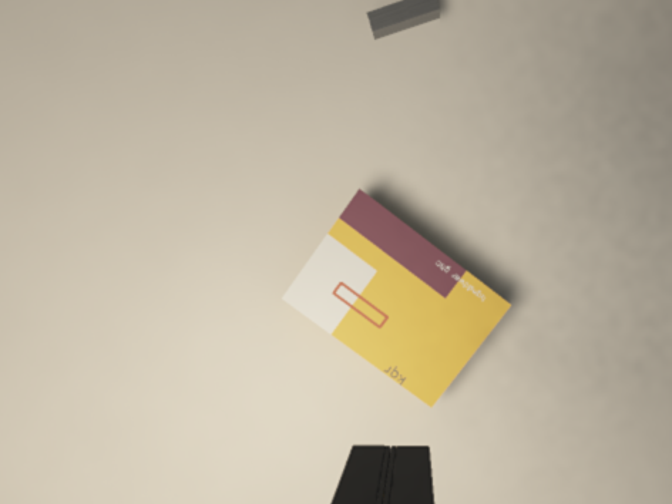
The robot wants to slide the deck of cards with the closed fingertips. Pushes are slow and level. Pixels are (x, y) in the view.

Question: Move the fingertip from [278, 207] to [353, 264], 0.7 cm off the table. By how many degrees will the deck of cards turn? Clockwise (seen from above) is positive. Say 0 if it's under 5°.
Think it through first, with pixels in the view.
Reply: In the view, it goes mostly right.
The center of mass is at [398, 300].
The push's line passes through the center of mass.
Pushing right, through the center of mass, slides it with almost no turn.
Answer: 0
